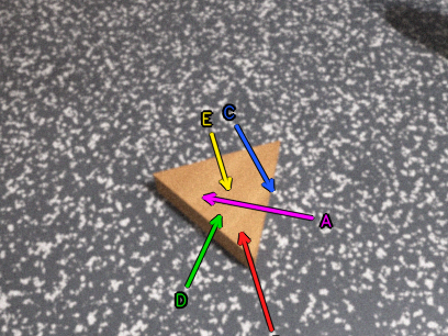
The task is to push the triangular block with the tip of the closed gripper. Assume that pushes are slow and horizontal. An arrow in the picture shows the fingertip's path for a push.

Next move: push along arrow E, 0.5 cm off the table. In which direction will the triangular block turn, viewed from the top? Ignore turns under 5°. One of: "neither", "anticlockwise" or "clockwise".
neither
